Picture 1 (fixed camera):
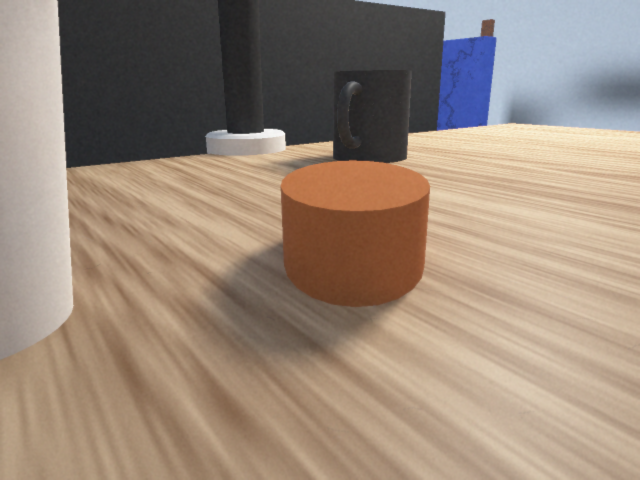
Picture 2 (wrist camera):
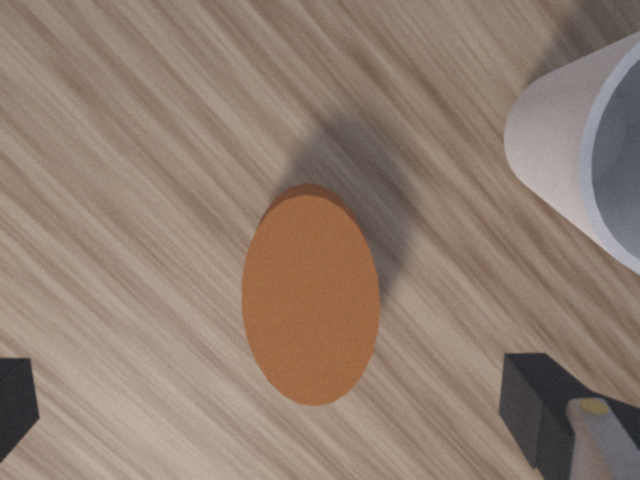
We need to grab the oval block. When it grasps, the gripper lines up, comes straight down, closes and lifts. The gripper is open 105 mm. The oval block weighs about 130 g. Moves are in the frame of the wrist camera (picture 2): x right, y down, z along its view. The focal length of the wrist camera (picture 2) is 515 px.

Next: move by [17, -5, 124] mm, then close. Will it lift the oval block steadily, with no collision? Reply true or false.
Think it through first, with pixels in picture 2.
Open fingertips: [220, 301] and [445, 299]
Their height above the table: 12 mm
Way in: clear.
The fingers overlap it by 20 mm from their tips.
Width at the pads: 58 mm
Once gripped, the pads press on it head-on.
Weight: about 130 g
Center of mass: [311, 292], 5 mm horizontally from the middle of where it's gripped
The pads can hold that.
Answer: true

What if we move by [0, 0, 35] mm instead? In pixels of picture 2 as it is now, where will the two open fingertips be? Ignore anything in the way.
[101, 354] and [459, 350]

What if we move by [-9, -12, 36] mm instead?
[72, 312] and [428, 309]

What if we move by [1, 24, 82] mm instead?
[156, 389] and [429, 387]
